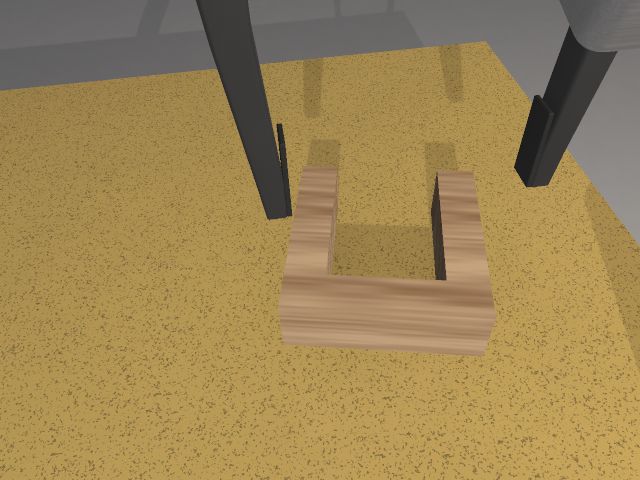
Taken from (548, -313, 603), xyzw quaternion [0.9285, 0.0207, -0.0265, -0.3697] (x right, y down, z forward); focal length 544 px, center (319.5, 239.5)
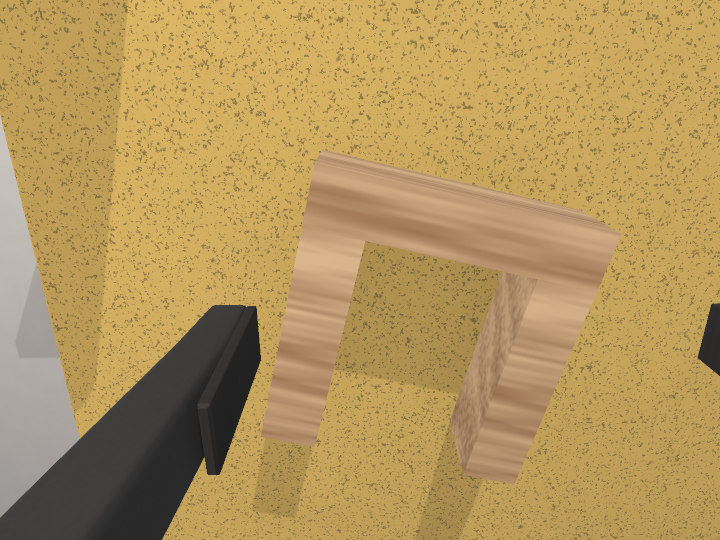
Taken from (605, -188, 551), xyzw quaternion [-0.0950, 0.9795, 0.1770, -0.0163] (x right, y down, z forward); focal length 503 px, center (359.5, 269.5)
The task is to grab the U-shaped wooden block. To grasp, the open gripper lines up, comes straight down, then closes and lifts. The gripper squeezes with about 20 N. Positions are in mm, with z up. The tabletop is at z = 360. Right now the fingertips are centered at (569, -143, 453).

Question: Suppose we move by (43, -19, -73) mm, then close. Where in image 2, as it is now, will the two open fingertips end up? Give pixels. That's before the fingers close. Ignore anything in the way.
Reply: (178, 158) and (466, 156)

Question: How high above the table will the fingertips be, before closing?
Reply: 21 mm

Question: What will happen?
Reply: A finger catches its edge, and pushes it aside.
